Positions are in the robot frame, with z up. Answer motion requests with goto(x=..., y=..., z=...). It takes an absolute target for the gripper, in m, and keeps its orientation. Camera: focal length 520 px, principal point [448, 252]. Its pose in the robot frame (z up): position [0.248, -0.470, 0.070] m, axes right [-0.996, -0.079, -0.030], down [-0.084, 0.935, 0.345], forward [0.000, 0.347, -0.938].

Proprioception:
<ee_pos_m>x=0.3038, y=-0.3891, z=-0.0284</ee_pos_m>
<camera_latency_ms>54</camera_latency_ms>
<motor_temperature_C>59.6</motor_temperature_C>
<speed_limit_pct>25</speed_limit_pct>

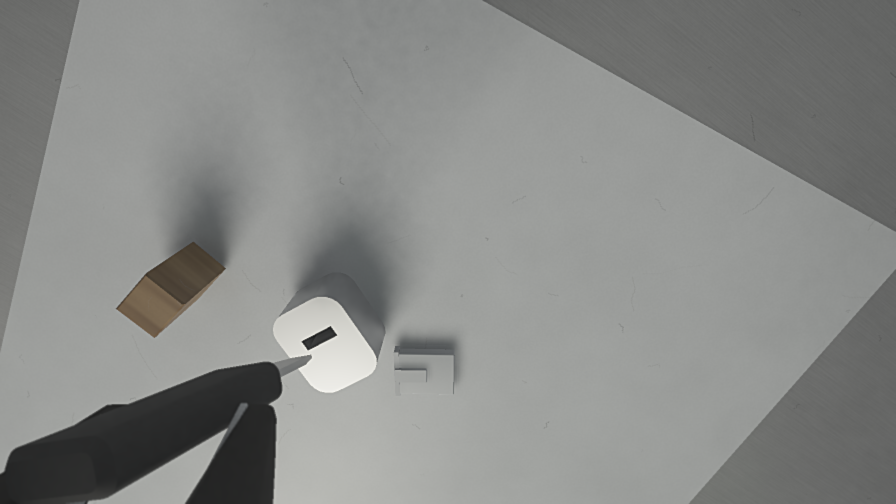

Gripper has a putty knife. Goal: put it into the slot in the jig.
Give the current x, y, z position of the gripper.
x=0.3038, y=-0.3891, z=-0.0284
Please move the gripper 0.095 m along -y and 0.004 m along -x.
goto(x=0.2998, y=-0.4841, z=-0.0284)
